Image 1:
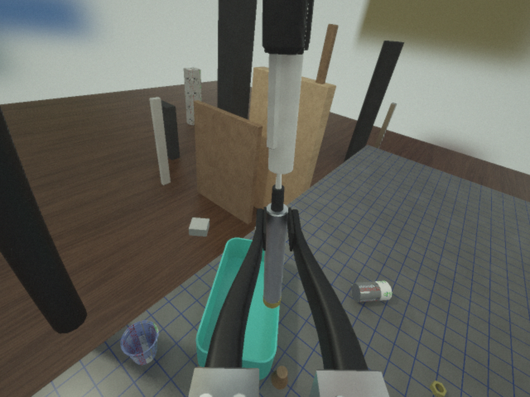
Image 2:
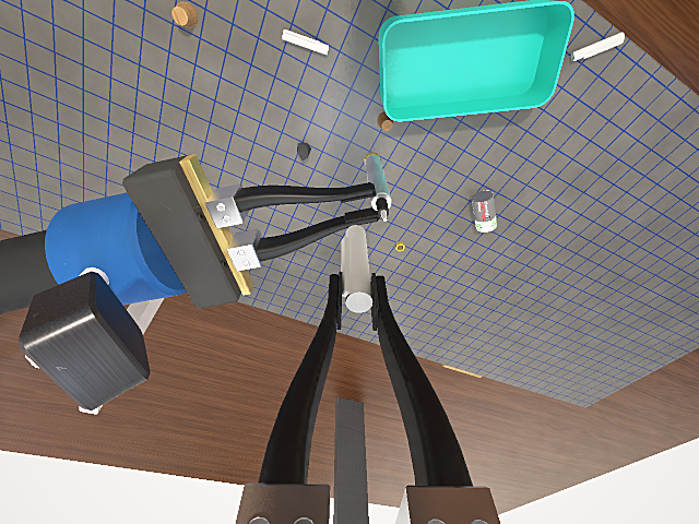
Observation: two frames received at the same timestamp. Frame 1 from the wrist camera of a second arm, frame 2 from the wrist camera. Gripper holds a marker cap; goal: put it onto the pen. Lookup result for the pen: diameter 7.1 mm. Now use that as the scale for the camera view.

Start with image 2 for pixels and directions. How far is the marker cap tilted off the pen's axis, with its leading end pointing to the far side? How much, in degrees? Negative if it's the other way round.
0
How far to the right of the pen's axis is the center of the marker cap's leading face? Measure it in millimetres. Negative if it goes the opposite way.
-16.6
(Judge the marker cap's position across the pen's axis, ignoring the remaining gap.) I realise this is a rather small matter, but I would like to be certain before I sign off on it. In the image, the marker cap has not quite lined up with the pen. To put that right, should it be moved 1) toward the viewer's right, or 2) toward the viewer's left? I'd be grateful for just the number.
1
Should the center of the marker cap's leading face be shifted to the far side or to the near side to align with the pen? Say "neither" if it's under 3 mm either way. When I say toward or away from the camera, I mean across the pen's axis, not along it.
neither
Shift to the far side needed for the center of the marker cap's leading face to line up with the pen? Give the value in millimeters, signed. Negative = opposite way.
-0.2
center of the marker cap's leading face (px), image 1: (280, 168)
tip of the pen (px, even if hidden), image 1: (279, 171)
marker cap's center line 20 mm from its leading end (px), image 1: (283, 121)
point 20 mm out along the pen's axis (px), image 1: (281, 133)
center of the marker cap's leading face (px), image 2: (355, 233)
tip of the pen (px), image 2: (385, 219)
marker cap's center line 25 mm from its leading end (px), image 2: (356, 259)
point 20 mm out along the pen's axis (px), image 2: (388, 237)
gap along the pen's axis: 10.7 mm
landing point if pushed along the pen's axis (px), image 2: (355, 224)
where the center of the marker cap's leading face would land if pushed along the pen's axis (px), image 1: (279, 189)
